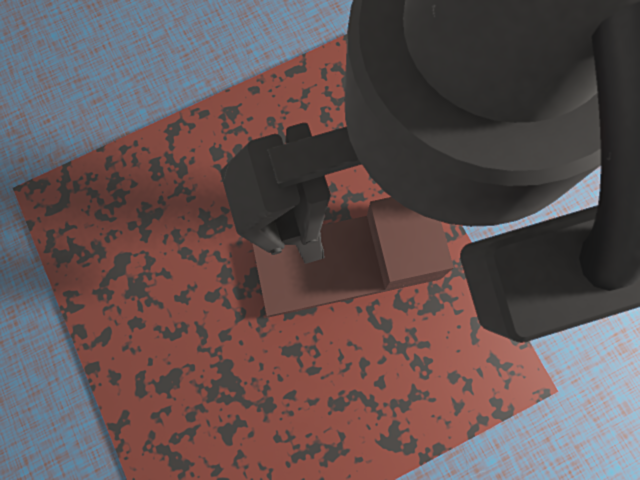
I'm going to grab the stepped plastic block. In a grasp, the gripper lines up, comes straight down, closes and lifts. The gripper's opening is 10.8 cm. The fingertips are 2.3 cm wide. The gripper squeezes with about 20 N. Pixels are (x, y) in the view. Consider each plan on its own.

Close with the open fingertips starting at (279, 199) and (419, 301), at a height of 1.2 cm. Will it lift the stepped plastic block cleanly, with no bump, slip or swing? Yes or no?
No

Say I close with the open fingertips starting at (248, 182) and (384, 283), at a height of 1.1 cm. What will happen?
A finger hits the stepped plastic block on the way in.

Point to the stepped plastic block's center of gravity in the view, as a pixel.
(377, 250)

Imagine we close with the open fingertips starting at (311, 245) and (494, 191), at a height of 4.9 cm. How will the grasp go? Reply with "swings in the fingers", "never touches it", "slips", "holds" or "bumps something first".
never touches it

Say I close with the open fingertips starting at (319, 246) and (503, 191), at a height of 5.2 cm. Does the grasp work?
No

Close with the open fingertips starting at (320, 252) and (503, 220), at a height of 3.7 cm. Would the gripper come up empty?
No.

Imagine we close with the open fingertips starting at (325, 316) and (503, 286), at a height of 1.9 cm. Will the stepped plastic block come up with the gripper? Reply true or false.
false
